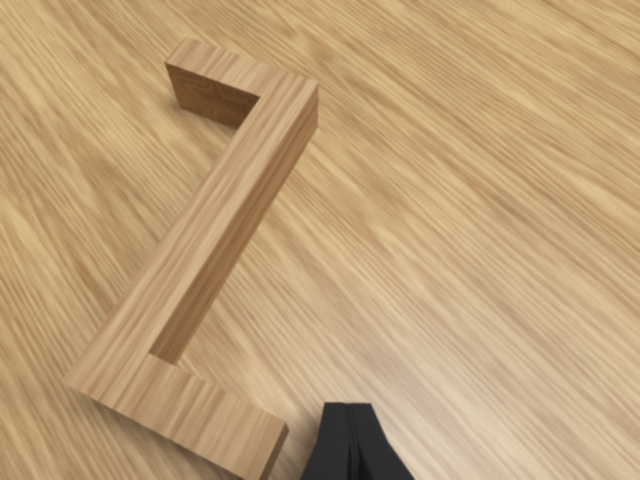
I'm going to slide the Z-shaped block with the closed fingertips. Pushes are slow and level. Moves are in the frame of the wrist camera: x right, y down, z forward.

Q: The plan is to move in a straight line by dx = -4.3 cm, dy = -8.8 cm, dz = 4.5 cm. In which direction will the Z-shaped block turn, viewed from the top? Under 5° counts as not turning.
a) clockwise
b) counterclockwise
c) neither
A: b

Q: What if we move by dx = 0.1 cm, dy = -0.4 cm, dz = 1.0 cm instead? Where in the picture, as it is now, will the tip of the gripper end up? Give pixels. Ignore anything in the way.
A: (347, 413)

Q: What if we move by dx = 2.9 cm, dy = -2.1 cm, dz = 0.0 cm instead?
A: (445, 367)
